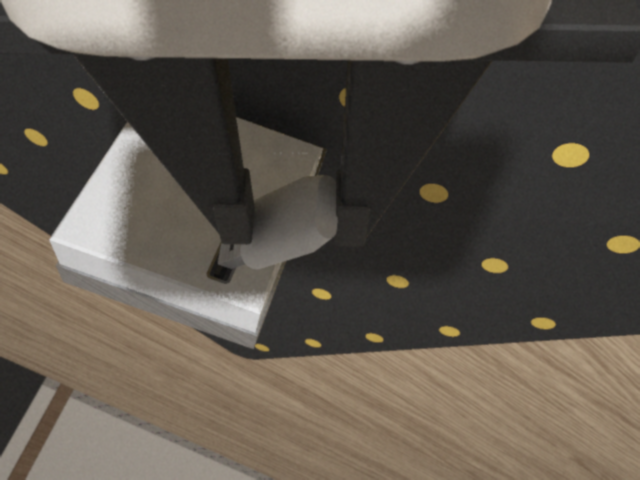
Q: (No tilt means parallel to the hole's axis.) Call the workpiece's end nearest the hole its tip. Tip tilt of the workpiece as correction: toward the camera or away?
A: As correction, the tip should be tilted 10.3° toward the camera.
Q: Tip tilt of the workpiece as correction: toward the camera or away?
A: As correction, the tip should be tilted 10.3° toward the camera.
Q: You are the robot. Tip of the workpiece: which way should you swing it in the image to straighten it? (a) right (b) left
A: a
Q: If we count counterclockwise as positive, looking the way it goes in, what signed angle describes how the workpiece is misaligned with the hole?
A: 15.2°
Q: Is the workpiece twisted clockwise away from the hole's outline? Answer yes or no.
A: No
